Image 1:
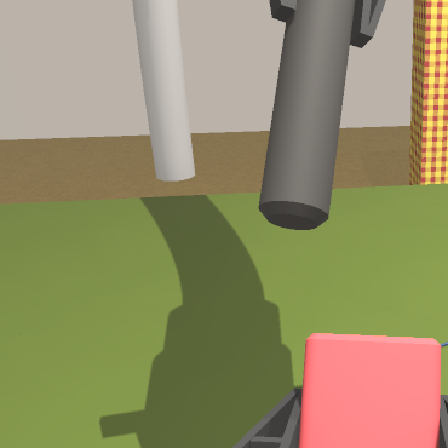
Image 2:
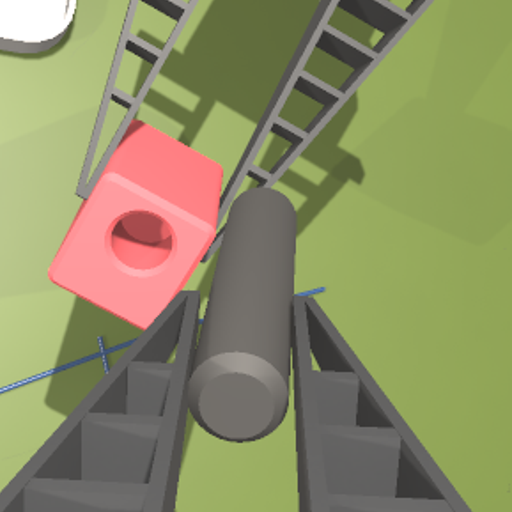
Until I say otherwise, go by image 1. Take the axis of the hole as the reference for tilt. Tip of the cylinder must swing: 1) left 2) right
2

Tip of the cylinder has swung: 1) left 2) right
1

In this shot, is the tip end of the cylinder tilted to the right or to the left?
It's tilted to the left.

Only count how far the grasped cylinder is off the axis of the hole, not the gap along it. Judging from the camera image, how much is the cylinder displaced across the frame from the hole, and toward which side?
19.0 mm toward the left

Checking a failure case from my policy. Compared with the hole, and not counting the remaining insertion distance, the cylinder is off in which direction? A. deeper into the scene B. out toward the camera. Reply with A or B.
B

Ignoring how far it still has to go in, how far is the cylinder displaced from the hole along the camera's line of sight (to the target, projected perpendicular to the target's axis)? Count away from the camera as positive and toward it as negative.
-28.0 mm
